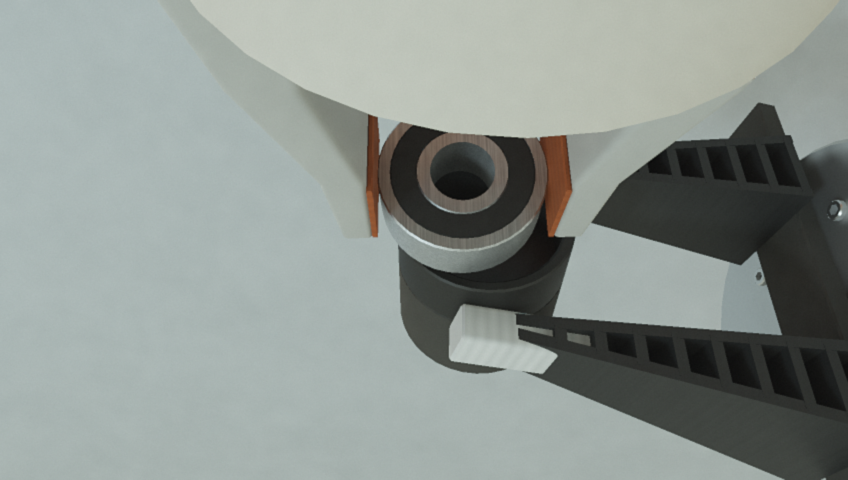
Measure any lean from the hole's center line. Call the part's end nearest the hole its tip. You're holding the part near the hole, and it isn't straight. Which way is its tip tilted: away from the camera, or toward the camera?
away
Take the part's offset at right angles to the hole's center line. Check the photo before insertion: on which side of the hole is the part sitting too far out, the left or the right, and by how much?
The left, 5.8 mm
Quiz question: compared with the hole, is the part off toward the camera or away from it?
Toward it
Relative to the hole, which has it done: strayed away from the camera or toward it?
toward
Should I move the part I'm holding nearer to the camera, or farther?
I should move it farther.
